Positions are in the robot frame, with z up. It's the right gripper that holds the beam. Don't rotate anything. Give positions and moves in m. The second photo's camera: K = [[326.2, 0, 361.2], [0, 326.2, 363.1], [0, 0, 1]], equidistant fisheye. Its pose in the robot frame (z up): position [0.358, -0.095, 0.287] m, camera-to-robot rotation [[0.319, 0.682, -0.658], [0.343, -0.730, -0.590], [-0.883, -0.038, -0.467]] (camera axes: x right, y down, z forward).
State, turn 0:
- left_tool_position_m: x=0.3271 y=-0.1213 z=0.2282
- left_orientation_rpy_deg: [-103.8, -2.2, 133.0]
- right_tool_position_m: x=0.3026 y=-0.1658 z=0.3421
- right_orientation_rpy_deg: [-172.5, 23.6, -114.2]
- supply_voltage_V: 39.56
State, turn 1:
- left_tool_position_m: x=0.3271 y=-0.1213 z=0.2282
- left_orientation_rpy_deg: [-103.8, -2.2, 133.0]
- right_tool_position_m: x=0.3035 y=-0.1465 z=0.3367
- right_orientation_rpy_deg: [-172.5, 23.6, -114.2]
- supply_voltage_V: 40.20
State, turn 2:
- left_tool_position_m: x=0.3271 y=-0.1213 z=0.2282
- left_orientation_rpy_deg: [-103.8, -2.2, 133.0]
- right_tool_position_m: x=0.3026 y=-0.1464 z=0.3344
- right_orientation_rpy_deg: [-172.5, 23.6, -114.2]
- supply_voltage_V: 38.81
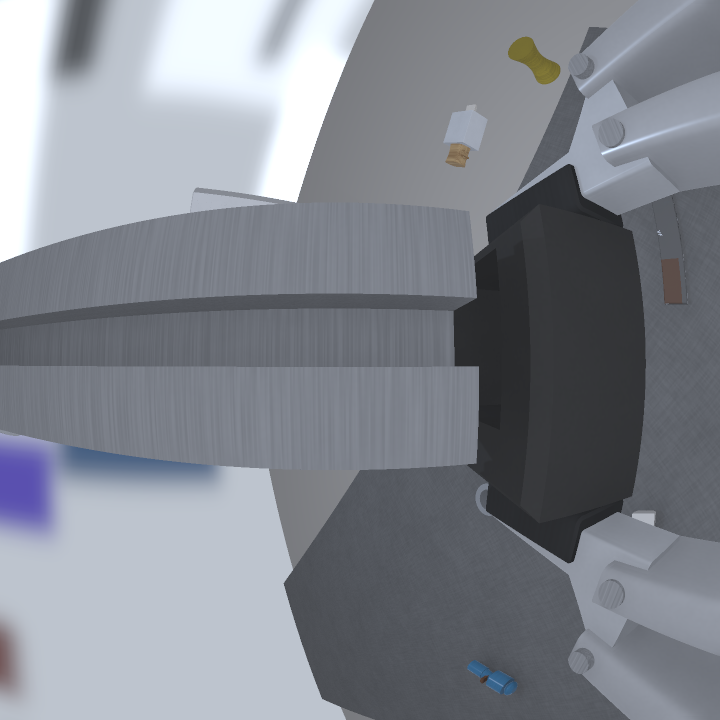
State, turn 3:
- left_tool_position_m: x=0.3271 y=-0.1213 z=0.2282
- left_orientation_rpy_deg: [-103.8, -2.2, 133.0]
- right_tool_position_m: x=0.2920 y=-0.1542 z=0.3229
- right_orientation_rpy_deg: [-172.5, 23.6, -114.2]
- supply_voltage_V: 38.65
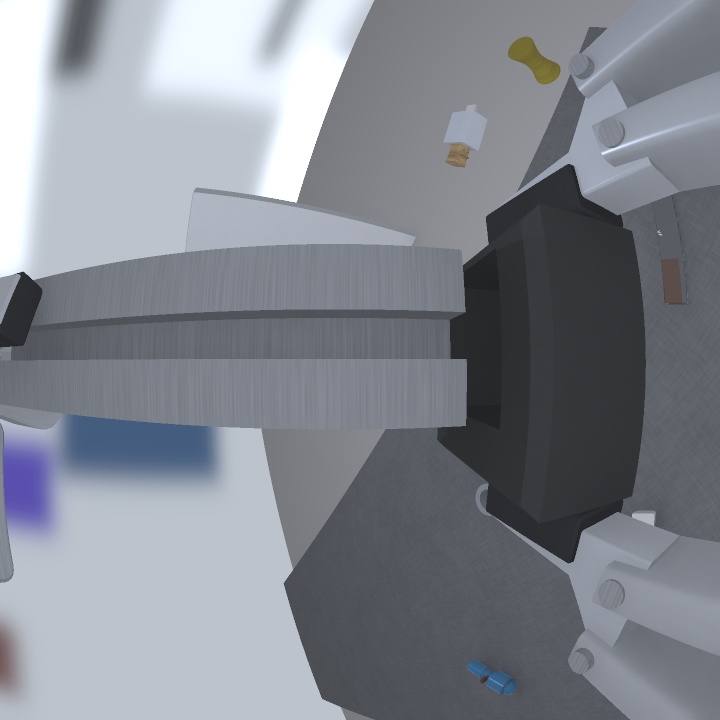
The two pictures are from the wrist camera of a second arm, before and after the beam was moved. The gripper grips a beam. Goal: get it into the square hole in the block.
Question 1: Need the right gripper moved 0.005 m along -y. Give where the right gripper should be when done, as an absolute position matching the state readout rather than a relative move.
x=0.2920 y=-0.1592 z=0.3229
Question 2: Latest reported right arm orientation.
[-172.5, 23.6, -114.2]
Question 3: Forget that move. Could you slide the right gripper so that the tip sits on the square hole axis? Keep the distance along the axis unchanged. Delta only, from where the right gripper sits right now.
x=0.0014 y=0.0014 z=0.0009
